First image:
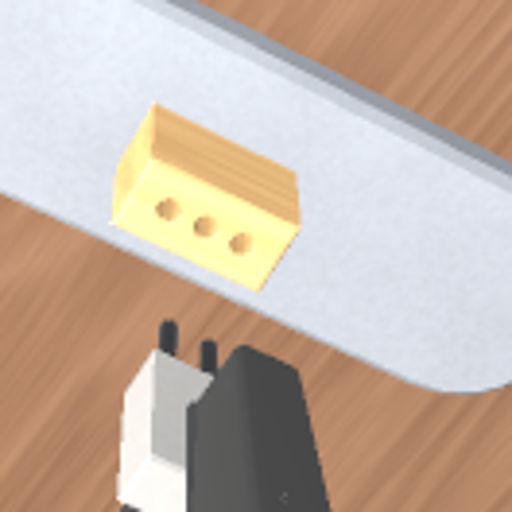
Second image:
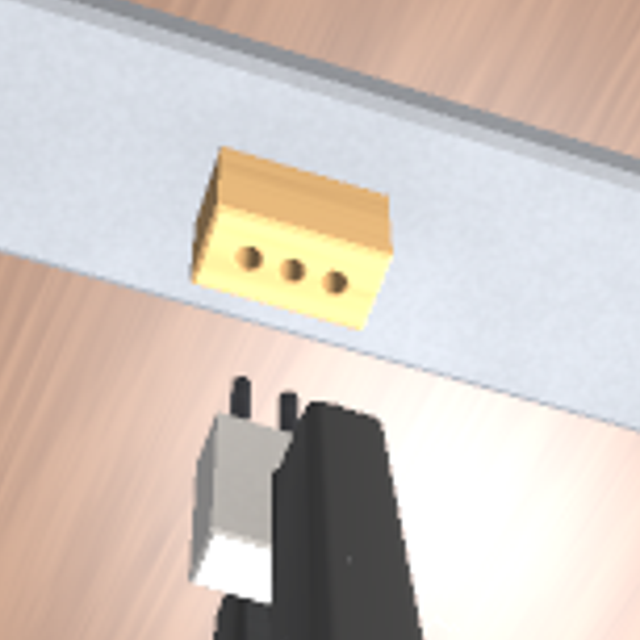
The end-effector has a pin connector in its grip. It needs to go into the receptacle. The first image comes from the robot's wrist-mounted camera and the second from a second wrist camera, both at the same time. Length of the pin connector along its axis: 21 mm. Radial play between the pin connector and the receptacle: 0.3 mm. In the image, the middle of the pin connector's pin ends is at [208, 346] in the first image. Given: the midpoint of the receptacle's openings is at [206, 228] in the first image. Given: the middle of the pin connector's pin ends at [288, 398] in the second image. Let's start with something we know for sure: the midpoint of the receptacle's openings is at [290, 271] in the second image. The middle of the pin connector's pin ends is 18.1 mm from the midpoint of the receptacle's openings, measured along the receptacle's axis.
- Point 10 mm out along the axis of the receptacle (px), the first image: [206, 290]
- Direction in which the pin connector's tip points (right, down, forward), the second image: [0.00, -0.57, 0.82]
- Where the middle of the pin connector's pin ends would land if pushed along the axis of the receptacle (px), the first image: [208, 228]

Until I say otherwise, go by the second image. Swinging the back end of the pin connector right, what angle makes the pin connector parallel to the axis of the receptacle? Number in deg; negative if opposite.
0

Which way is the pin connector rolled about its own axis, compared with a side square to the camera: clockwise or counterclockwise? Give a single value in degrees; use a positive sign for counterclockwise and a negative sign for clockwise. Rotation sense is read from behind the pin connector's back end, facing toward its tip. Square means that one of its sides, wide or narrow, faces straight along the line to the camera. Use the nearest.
-20
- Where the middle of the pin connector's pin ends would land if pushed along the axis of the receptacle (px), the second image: [289, 271]
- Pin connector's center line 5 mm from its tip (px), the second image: [288, 438]

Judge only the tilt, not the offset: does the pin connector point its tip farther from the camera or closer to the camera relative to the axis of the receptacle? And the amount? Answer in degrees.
1° closer

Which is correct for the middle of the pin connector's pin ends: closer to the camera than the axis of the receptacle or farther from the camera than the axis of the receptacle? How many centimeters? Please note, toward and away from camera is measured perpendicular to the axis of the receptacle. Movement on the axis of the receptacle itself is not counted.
0.0 cm
